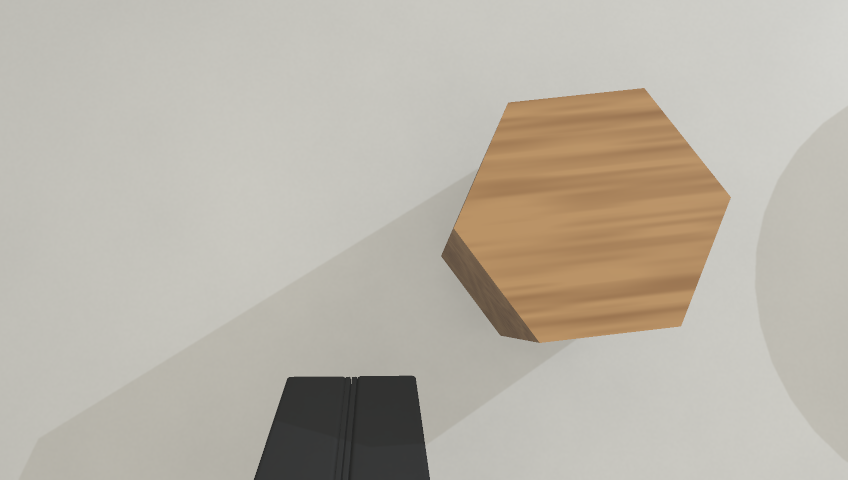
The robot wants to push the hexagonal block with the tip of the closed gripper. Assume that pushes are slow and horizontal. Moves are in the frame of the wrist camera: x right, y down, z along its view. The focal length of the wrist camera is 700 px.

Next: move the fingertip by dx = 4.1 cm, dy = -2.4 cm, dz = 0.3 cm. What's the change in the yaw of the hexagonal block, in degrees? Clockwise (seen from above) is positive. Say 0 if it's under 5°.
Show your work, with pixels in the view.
The push goes from [353, 407] to [589, 262].
In the view, it goes mostly right.
The center of mass is at [560, 231]. Projected to the push's height, it's at [552, 236].
The push's line passes below the center of mass.
Pushing right, below the center of mass, turns it counterclockwise.
Answer: -54

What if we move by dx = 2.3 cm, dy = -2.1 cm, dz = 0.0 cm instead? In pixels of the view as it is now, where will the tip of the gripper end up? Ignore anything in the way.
[489, 284]
